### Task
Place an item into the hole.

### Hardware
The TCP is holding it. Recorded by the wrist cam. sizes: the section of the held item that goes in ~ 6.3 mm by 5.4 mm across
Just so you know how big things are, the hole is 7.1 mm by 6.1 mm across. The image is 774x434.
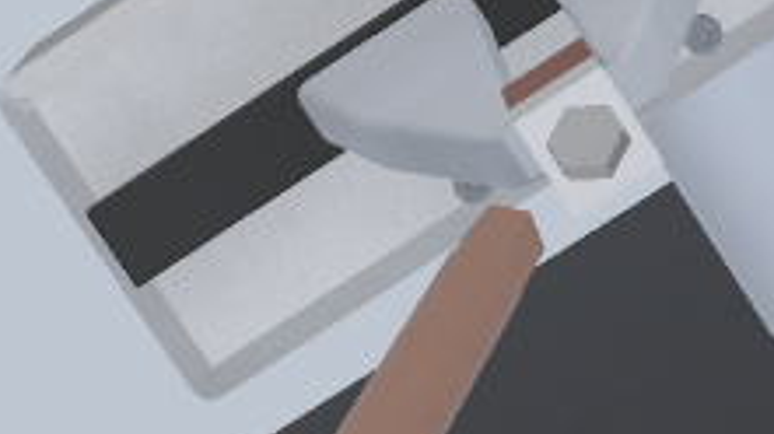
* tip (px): [506, 239]
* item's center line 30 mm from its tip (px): [426, 374]
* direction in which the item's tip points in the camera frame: [0.27, -0.35, 0.90]
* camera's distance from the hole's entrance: 27.8 cm
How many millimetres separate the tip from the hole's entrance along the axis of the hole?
Can't tell exactly from nearly end-on: about 3 to 32 mm. A look from the side would settle it.
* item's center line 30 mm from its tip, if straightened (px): [526, 310]
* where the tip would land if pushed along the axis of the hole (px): [495, 202]
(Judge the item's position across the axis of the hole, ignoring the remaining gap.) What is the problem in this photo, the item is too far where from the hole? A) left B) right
A
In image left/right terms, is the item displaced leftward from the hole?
Yes
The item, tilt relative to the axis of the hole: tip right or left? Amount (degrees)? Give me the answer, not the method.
right, 13°
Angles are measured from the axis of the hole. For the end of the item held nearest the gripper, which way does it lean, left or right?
left
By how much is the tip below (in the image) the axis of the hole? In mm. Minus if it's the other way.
5
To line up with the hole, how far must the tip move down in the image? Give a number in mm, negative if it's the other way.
-5
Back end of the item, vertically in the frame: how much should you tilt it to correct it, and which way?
9°, up
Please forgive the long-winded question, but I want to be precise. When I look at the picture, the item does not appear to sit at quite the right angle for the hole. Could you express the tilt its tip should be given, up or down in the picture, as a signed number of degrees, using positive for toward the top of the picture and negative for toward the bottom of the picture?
-9°
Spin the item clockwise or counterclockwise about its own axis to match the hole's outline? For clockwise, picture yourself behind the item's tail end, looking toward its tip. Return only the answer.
counterclockwise
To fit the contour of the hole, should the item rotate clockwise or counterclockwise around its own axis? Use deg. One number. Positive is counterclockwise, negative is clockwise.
12
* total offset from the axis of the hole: 9 mm
